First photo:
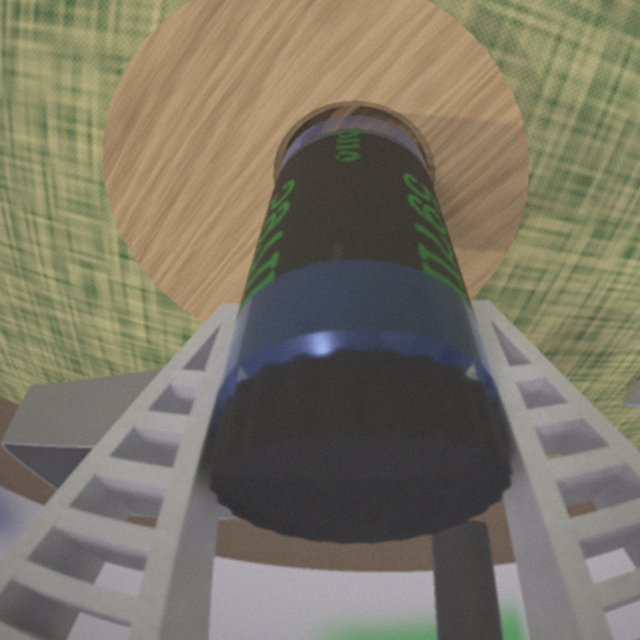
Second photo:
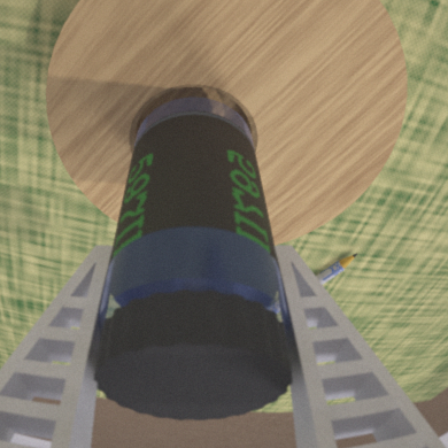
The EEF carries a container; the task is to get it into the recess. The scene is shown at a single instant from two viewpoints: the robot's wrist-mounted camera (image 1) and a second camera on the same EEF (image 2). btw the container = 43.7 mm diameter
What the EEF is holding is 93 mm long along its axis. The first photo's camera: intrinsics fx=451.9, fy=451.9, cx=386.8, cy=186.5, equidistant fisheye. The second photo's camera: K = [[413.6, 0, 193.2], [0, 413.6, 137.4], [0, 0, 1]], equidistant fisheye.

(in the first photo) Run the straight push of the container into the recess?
Yes. It's lined up and straight, so guide it straight in.
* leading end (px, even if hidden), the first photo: [353, 183]
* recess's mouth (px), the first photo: [354, 179]
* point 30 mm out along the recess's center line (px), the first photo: [354, 235]
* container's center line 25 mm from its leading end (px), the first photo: [354, 230]
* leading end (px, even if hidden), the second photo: [194, 147]
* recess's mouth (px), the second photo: [193, 143]
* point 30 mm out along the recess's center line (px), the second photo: [193, 194]
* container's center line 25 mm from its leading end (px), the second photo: [193, 189]
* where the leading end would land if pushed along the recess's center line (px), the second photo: [194, 143]
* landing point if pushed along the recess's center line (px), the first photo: [353, 179]

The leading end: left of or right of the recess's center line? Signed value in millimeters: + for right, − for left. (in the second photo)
+0.2
